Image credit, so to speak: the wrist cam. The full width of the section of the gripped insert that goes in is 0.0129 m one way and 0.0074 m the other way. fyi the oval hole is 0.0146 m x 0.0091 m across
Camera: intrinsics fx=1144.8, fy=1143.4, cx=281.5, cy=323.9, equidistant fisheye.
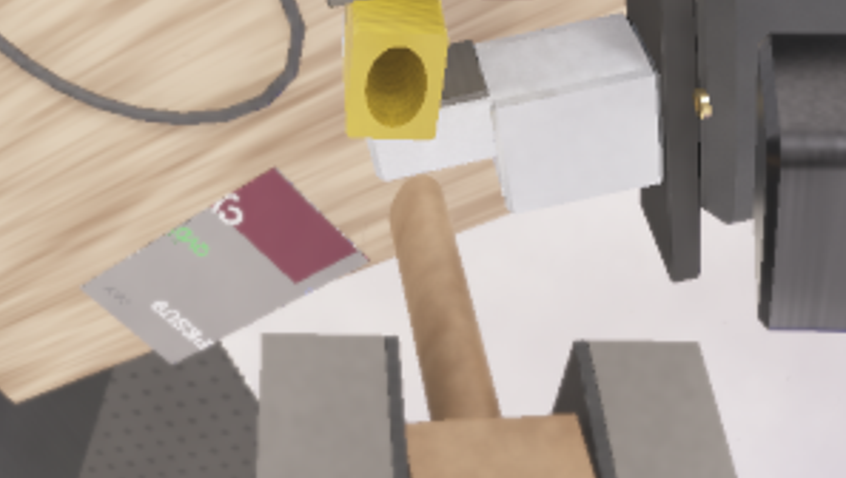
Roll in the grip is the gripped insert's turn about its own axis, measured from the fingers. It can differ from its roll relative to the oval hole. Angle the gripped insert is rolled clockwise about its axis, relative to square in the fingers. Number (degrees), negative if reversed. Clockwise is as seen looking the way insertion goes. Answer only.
0
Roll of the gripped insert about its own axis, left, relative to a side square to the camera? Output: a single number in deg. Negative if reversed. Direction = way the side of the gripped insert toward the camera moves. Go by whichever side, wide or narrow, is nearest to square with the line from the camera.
-16
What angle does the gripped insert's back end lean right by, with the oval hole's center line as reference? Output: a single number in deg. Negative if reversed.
5
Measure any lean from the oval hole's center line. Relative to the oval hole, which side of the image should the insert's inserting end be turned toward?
Right
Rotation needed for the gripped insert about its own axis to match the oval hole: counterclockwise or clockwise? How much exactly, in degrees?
0°
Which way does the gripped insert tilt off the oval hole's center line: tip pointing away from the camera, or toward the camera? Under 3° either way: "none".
none
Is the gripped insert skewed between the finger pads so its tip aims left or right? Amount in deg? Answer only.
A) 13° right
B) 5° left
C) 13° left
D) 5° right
B
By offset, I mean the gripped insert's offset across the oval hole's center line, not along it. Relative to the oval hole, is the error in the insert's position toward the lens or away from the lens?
Away from the lens
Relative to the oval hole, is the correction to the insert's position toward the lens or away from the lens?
Toward the lens
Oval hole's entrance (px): (396, 87)
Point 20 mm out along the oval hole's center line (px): (405, 175)
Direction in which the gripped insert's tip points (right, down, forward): [-0.07, -0.72, 0.69]
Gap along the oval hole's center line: 0.0239 m
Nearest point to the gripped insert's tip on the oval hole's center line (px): (407, 194)
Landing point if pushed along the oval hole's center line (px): (404, 103)
